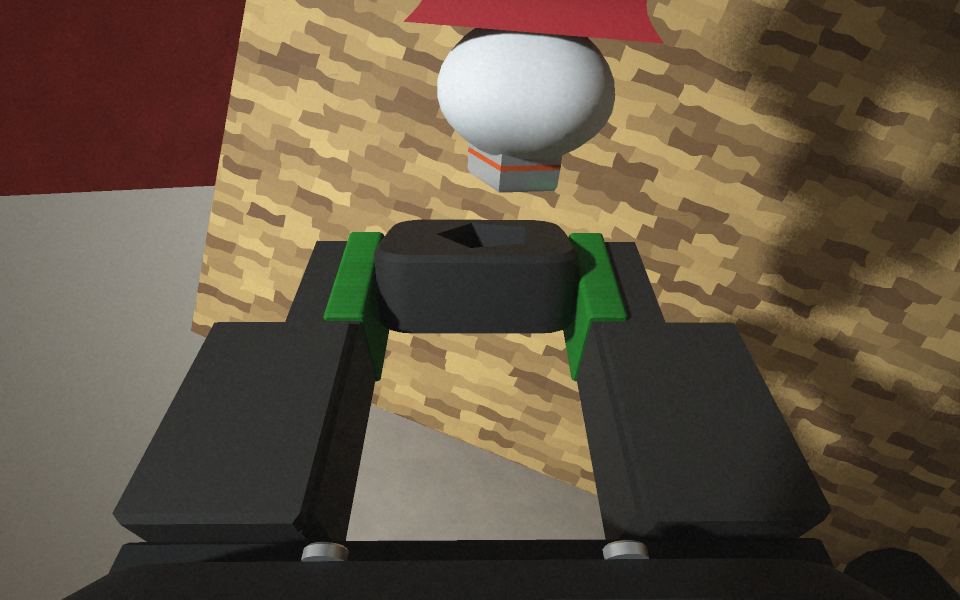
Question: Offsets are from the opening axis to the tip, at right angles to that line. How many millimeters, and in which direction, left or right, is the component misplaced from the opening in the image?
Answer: 5.9 mm, right
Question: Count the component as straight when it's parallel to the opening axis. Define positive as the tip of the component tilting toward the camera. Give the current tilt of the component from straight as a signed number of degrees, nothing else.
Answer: -12
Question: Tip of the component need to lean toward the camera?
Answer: Yes
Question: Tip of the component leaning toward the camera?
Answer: No
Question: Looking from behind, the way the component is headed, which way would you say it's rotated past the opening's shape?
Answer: Clockwise.
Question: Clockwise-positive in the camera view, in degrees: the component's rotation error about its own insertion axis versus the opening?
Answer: 5°
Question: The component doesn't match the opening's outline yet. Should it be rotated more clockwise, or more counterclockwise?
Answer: It should be rotated more counterclockwise.
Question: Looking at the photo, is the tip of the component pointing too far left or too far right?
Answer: It's pointing too far left.
